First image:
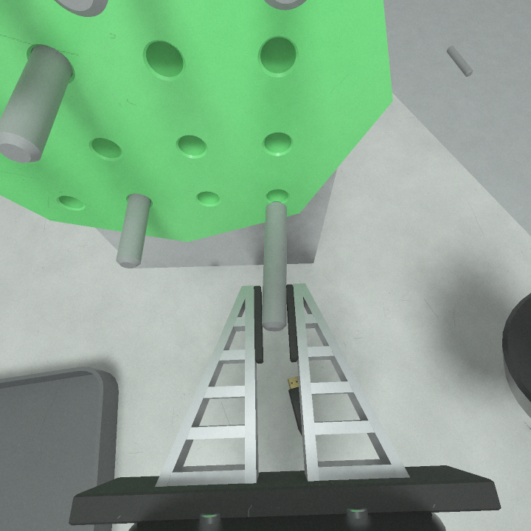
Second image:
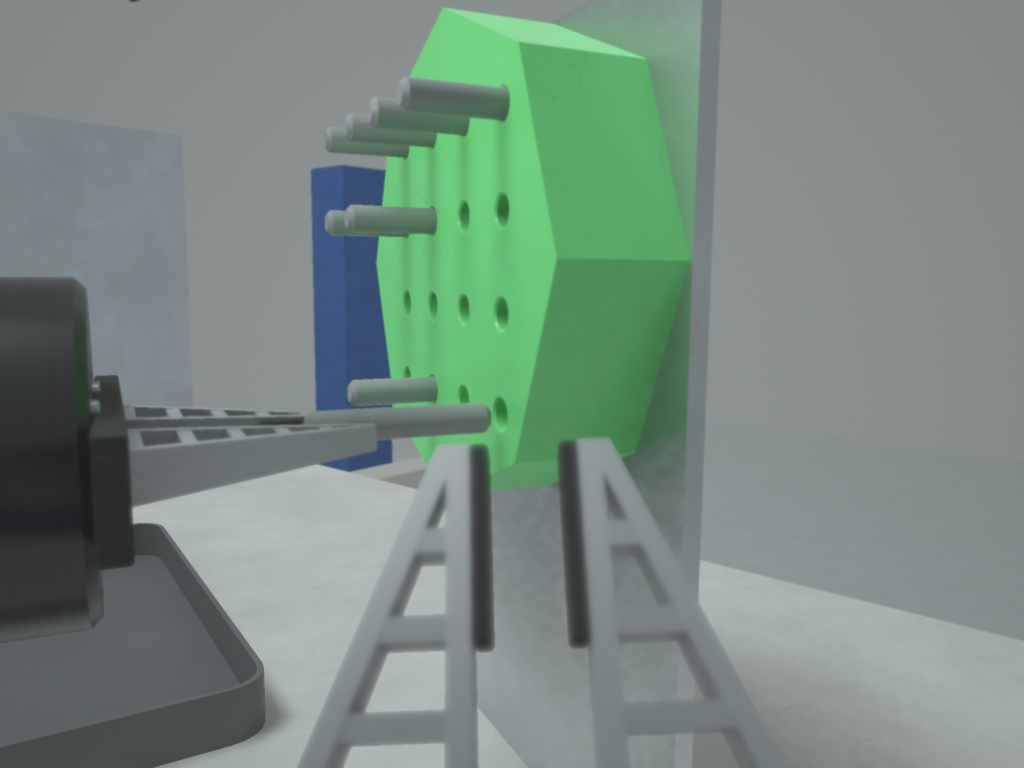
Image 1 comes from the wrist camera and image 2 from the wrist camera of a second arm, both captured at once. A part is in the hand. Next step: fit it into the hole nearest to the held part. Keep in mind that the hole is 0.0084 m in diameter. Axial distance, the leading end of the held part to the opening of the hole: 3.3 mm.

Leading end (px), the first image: [276, 205]
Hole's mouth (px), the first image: [277, 197]
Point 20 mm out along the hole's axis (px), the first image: [279, 242]
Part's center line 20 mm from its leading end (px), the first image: [275, 251]
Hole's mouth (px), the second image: [500, 414]
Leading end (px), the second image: [488, 417]
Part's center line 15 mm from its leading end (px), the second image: [433, 420]
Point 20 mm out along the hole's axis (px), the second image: [428, 419]
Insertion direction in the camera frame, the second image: [0.91, -0.05, 0.42]
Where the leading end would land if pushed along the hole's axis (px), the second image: [499, 416]
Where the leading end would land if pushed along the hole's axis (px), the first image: [276, 198]
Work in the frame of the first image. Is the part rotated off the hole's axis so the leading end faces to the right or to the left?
Right
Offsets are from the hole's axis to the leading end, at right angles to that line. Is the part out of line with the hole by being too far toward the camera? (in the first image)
No
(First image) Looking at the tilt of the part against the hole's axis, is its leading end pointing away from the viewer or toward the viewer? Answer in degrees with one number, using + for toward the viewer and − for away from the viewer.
0
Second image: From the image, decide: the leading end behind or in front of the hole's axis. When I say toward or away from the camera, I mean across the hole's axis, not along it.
Behind
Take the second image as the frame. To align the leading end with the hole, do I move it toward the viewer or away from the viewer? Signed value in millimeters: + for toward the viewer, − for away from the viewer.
0.6
